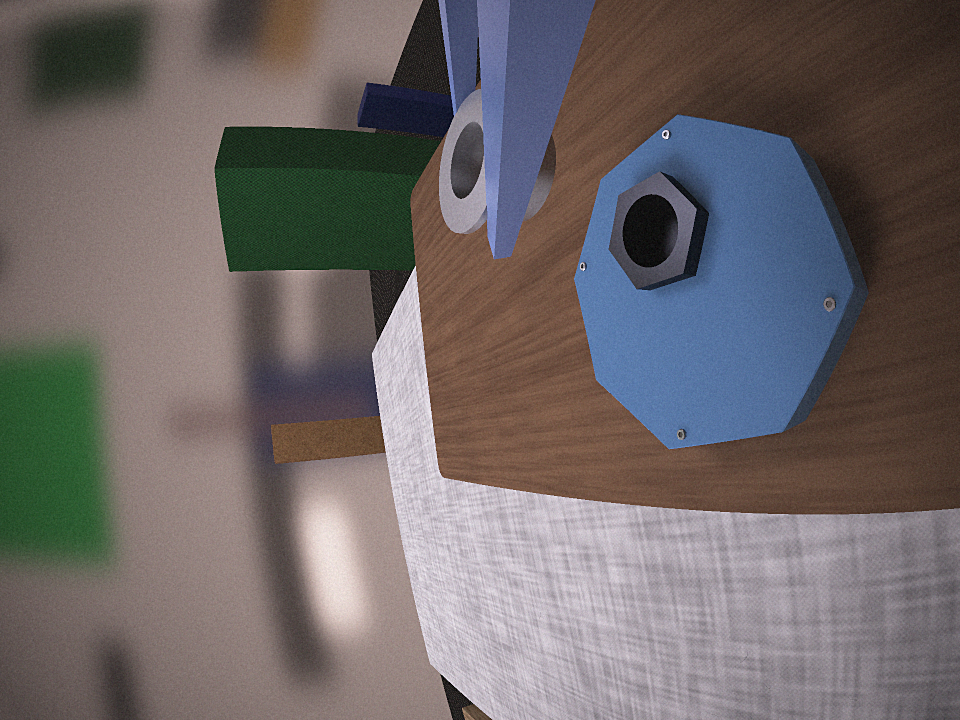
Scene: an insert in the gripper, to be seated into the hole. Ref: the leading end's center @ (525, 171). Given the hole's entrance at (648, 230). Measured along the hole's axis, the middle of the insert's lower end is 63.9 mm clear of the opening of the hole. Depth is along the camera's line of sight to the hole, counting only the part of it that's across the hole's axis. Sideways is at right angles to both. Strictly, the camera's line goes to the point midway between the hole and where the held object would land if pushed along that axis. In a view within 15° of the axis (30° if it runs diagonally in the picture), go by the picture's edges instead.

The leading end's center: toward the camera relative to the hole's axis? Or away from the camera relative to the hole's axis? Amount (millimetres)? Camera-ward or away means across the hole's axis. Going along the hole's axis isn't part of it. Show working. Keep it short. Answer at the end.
Leading end at (525, 171), hole at (648, 230)
Gap along the axis ≈ 63.9 mm
Pushed straight in, it lands at (674, 209)
Its miss has a component of 20.1 px toward the camera
Scale that way ≈ 2.04 px/mm
Offset = 20.1 / 2.04 = 9.9 mm
Answer: Toward, 9.9 mm
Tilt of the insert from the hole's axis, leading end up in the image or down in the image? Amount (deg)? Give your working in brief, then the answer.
Leading end at (525, 171)
10 mm back along its center line: (492, 164)
If it were straight, that would be at (492, 165)
The difference has a component of 0.6 px up in the image
At about 3.75 px/mm, that's 0.6 / 3.75 = 0.2 mm
Its tail end leans asin(0.2 / 10) = 1° that way, so its leading end points down in the image
Answer: Down, 1°
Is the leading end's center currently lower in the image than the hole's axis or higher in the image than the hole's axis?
Higher
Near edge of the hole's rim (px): (676, 239)
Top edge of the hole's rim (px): (656, 194)
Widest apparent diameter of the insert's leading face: 101 px
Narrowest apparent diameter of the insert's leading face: 53 px
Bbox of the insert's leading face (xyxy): [499, 122, 555, 221]
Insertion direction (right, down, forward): [0.89, -0.05, 0.44]
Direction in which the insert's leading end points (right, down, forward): [0.90, -0.03, 0.44]
